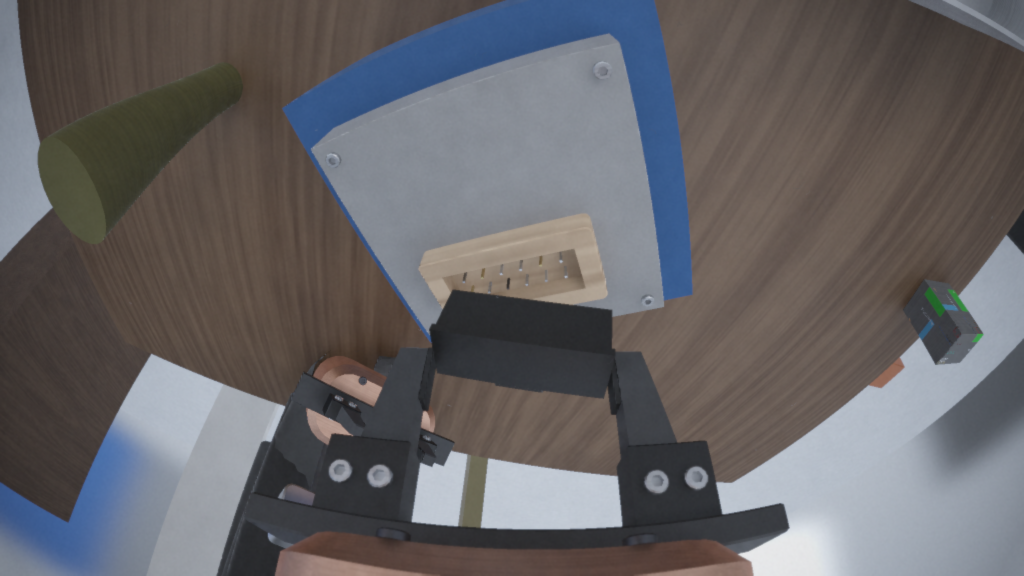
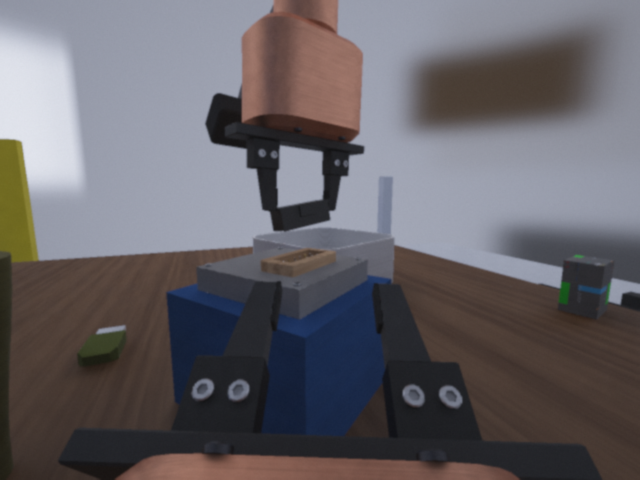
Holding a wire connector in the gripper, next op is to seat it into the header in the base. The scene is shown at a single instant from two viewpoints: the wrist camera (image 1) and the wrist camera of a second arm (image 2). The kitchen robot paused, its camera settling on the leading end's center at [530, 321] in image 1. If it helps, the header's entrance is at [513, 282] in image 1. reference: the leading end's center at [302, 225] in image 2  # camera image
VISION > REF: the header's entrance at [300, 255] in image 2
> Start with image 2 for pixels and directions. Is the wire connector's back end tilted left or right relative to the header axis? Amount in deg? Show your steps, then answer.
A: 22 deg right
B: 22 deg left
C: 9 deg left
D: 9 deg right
Leading end at [302, 225]
10 mm back along its center line: [300, 211]
If it were straight, that would be at [302, 211]
The difference has a component of 2.2 px left
At about 1.46 px/mm, that's 2.2 / 1.46 = 1.5 mm
Its back end leans asin(1.5 / 10) = 9° that way, so its leading end points right
Answer: C
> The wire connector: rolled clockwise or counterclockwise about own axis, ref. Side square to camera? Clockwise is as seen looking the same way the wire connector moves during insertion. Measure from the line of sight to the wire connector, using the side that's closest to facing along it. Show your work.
Across its leading end, its midline runs from [278, 231] to [324, 220]
Square to the camera, that would run from [274, 230] to [330, 221]
So it's rolled about 34° counterclockwise
Answer: counterclockwise
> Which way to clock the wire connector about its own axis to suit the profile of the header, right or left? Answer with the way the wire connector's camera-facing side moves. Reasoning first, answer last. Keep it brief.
Across its leading end, its midline runs from [278, 231] to [324, 220]
Matched to the header, that would run from [284, 231] to [318, 220]
So it's rolled about 18° left
Answer: right
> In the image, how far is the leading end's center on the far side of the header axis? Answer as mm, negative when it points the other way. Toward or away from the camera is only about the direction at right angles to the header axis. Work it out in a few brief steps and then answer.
Image 2: leading end at [302, 225], header at [300, 255]
Image 1: leading end at [530, 321], header at [513, 282]
Let g be the gap along the axis, d the offset away from image 2's camera, and s the offset to the right in image 2
s ≈ 1.5 mm
In image 2 it looks 20.5 mm out along the axis: 0.98 g + 0.21 d = 20.5
In image 1 it looks 9.1 mm out along the axis: 0.67 g - 0.64 d + 0.38 s = 9.1
Solving: g = 19.4 mm, d = 7.0 mm
Answer: 7.0
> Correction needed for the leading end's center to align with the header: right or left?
left
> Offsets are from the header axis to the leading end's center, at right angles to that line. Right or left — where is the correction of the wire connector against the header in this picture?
Left
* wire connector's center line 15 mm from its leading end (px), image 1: [519, 365]
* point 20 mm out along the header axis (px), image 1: [508, 334]
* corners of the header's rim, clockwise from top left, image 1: [442, 277], [574, 248], [585, 288], [462, 312]
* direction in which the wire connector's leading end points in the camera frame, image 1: [0.19, -0.60, 0.77]
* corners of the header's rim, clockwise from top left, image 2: [272, 259], [308, 249], [325, 251], [291, 262]
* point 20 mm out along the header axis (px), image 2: [300, 226]
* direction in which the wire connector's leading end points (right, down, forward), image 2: [0.15, 0.98, 0.16]
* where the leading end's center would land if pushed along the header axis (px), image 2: [303, 253]
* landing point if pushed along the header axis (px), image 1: [532, 270]
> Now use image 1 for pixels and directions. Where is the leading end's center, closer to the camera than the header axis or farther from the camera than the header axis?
closer
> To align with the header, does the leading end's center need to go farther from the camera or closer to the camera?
farther
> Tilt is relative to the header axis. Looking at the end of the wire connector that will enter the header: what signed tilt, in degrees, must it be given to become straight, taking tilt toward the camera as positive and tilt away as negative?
5°
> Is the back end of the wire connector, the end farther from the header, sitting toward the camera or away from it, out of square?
Toward the camera
